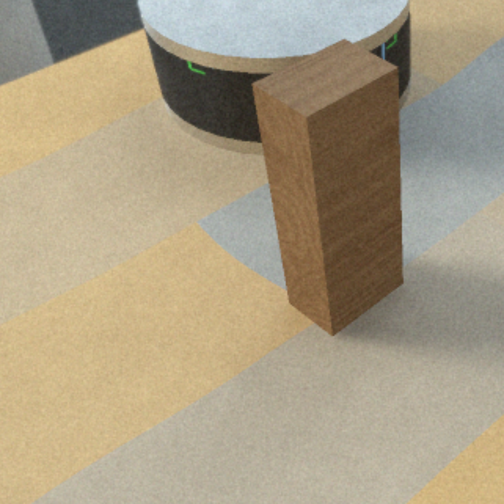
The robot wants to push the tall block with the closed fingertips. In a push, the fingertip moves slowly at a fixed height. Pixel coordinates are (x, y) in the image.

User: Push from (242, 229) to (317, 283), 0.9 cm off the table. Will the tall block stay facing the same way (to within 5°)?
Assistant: No
